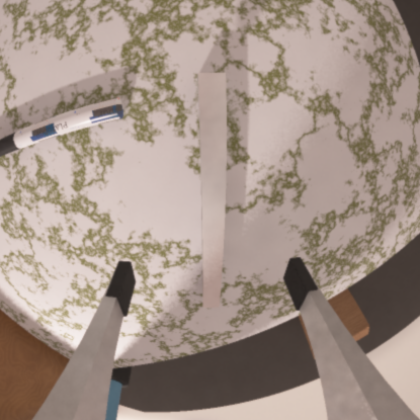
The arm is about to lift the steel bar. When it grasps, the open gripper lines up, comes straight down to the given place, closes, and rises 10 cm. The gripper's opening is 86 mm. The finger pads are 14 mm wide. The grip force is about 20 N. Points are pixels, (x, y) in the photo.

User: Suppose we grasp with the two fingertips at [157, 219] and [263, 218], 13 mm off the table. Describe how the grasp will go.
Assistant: It's held firmly, and lifts cleanly.
